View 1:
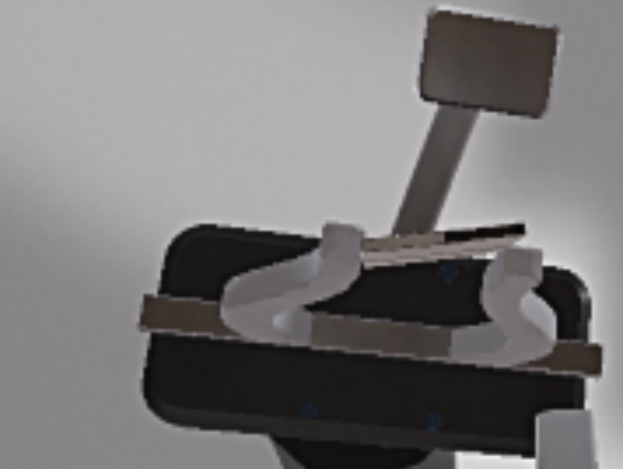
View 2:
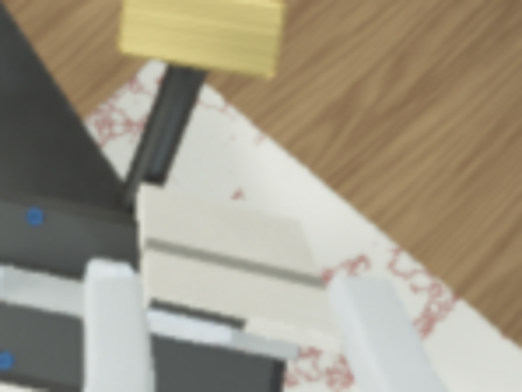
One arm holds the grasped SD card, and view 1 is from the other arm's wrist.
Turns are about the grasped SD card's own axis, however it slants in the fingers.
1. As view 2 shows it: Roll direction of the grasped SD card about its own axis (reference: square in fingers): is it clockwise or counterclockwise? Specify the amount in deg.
clockwise, 13 deg
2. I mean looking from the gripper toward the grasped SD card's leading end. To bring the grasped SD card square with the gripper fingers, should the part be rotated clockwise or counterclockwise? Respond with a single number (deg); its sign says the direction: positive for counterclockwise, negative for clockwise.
+13
